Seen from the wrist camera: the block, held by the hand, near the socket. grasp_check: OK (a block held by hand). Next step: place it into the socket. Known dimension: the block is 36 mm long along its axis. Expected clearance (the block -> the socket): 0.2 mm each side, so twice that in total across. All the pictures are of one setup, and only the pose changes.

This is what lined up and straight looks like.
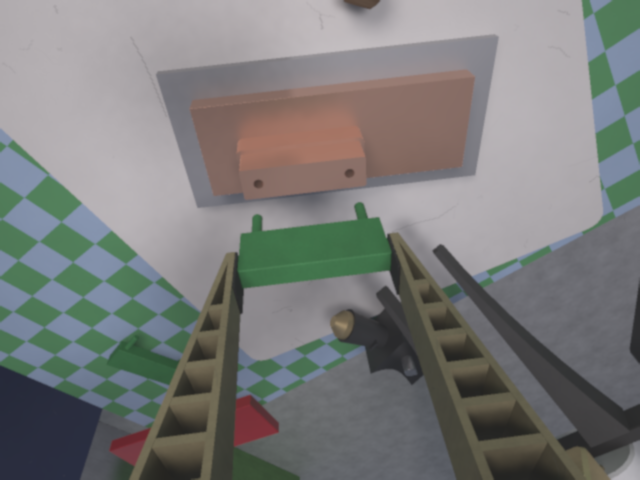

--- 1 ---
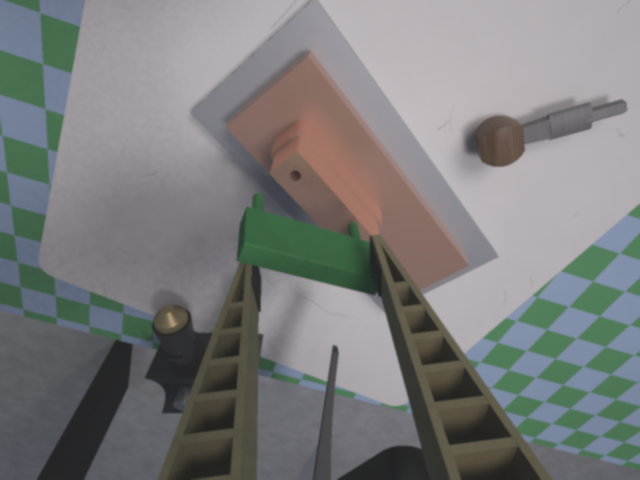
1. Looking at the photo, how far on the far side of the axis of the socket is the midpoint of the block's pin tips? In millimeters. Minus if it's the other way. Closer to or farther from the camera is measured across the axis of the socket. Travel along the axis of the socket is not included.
-2.1

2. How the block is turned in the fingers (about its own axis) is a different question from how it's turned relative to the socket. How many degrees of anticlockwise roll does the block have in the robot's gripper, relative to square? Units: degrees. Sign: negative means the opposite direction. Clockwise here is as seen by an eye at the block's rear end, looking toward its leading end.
-28

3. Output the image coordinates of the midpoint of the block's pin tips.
(306, 211)

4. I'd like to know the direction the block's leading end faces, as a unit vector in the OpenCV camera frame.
[-0.09, -0.62, 0.78]

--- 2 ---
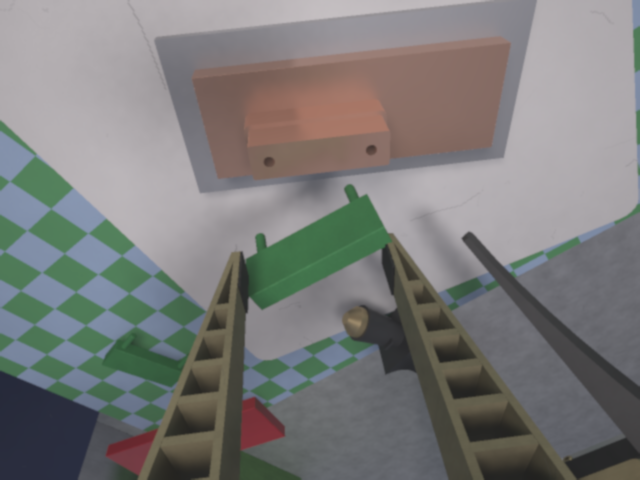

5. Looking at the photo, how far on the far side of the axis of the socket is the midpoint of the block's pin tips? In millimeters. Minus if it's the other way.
+17.7

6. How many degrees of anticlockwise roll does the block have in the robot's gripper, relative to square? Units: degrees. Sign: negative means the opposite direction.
+23

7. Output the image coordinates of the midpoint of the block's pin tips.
(303, 212)

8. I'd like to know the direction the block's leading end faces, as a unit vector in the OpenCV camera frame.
[-0.19, -0.60, 0.77]

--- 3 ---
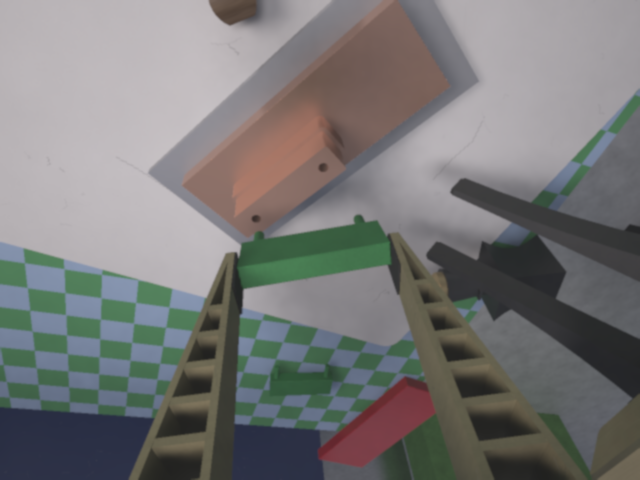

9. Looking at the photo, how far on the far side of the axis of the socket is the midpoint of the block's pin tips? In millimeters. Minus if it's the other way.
-0.8

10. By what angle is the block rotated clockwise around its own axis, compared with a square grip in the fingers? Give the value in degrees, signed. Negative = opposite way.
-2

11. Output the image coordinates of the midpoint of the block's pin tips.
(308, 226)

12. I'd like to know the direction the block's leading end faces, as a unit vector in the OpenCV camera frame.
[-0.09, -0.40, 0.91]

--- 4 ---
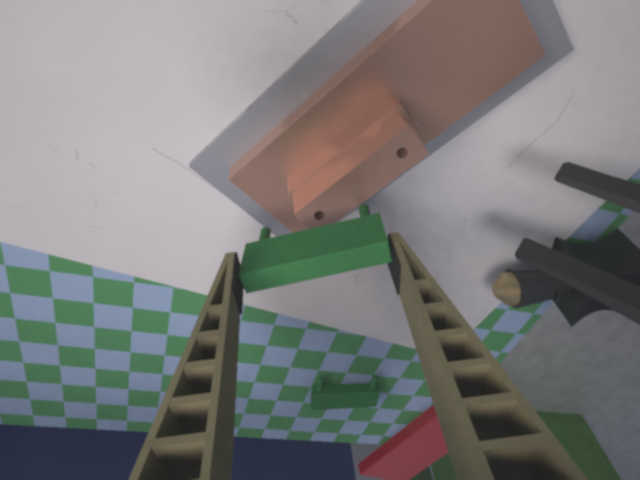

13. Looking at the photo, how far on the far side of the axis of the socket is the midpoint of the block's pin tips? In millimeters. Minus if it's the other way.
+10.7

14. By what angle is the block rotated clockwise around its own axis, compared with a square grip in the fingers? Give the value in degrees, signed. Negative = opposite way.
-9

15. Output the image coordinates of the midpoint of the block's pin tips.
(314, 219)

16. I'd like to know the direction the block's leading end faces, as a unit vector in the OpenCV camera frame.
[-0.02, -0.51, 0.86]
